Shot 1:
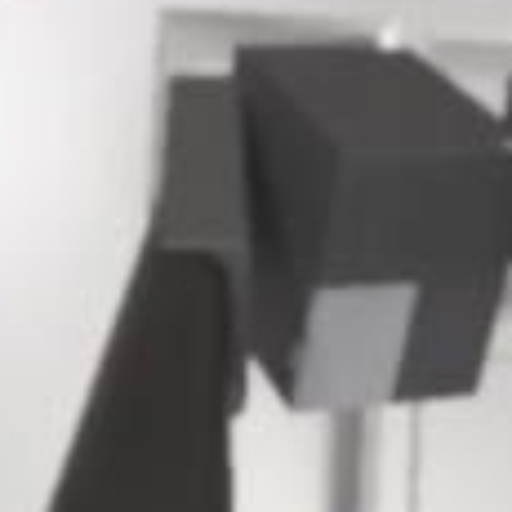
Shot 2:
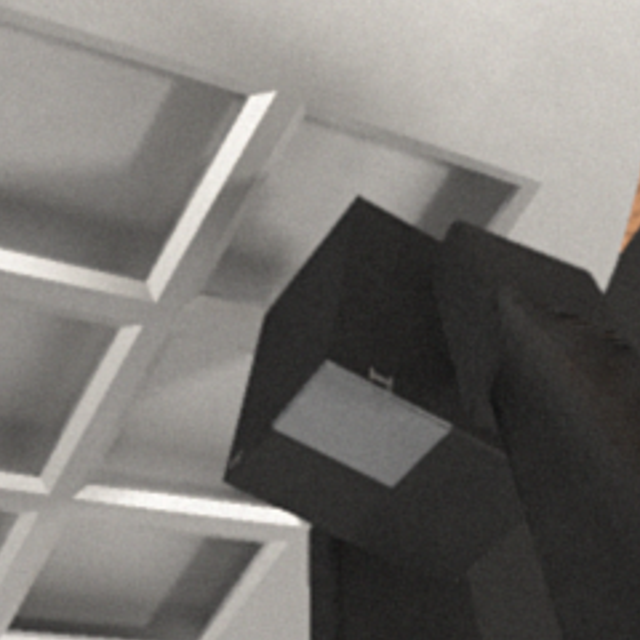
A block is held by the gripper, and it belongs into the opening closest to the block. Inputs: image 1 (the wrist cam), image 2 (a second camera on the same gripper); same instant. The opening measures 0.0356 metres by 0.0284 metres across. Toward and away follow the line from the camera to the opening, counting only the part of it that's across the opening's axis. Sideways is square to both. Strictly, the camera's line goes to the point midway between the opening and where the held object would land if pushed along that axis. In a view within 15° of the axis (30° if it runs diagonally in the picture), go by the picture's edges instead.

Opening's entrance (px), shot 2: (367, 243)
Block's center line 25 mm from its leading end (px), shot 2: (395, 460)
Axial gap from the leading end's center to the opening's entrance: 13.6 mm
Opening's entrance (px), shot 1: (272, 165)
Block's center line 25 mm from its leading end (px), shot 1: (398, 264)
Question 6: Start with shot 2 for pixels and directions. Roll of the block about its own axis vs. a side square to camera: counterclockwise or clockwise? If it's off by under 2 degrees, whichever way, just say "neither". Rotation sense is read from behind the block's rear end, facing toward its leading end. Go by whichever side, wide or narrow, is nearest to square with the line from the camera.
Clockwise
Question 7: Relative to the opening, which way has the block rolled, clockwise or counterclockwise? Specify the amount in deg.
0 degrees
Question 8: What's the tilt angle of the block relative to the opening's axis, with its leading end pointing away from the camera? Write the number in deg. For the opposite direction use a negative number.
+14
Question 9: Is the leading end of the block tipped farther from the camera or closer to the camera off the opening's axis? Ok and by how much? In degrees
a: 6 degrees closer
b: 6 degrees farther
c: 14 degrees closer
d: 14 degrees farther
d
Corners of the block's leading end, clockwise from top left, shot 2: (358, 192), (565, 311), (460, 416), (264, 313)
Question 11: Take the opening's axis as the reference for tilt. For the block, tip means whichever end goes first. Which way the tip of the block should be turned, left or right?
It should be turned to the left.
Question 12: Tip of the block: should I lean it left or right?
Left.
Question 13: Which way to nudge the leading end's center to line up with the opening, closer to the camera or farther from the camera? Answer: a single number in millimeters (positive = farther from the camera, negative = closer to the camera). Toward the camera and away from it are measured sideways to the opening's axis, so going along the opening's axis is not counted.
-0.9
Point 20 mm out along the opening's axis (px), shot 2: (426, 344)
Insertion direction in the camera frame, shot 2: [-0.31, -0.64, 0.70]
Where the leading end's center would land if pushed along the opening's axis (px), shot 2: (373, 245)
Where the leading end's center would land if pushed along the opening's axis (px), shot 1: (273, 156)
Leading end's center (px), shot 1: (300, 159)
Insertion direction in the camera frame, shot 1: [-0.19, 0.05, 0.98]
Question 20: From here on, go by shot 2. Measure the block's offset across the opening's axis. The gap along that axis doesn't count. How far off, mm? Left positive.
-0.6 mm
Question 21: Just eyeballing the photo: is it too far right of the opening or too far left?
It's too far right.
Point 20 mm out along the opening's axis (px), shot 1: (314, 170)
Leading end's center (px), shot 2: (413, 312)
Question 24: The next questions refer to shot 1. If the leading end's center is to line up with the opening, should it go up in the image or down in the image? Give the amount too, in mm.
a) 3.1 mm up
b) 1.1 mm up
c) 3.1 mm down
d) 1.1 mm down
d
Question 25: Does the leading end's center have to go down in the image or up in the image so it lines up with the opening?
Down
